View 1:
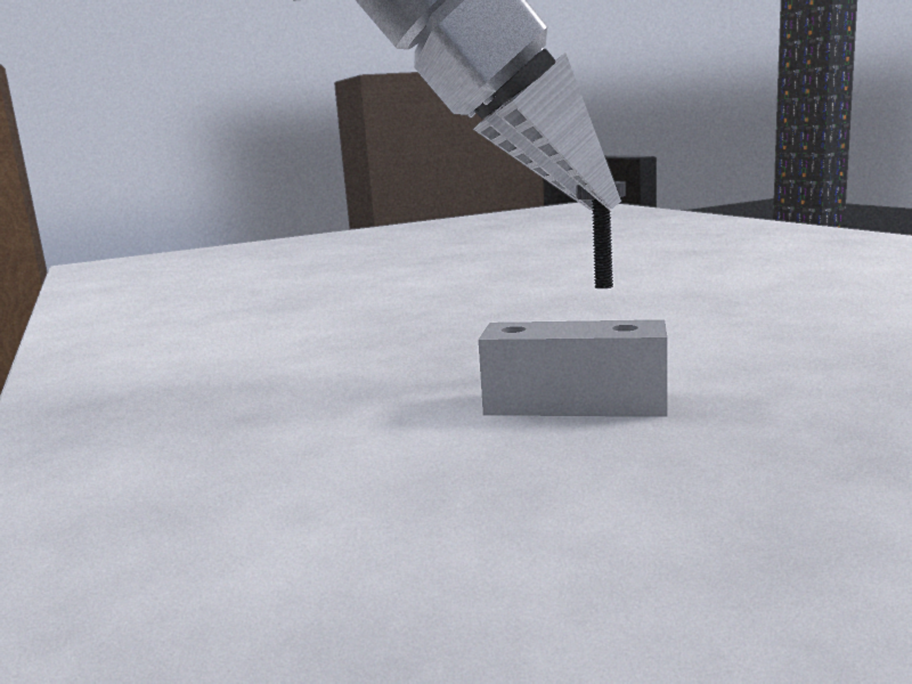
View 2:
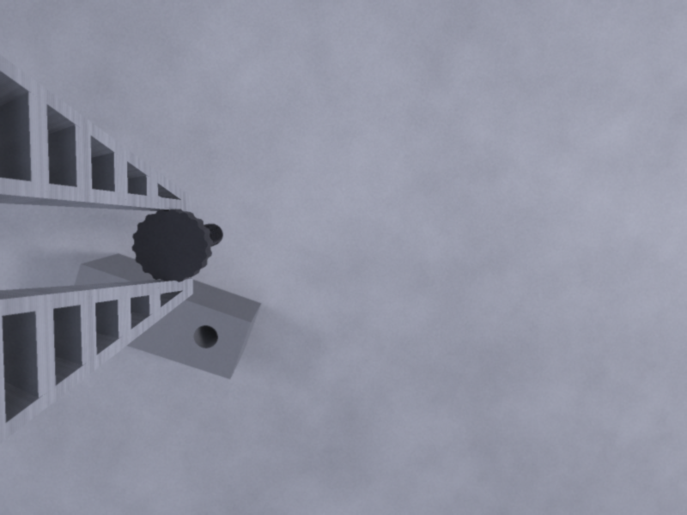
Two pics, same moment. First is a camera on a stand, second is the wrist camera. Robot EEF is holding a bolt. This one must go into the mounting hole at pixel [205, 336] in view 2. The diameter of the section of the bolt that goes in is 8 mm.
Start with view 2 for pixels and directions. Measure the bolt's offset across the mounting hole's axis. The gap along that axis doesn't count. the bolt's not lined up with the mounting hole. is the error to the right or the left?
to the right

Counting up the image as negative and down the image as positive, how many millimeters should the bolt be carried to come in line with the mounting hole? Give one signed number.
+40.4 mm

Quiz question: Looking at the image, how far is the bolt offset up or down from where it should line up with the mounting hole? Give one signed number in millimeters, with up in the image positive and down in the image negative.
+40.4 mm

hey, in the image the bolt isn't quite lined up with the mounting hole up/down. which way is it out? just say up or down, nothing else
up
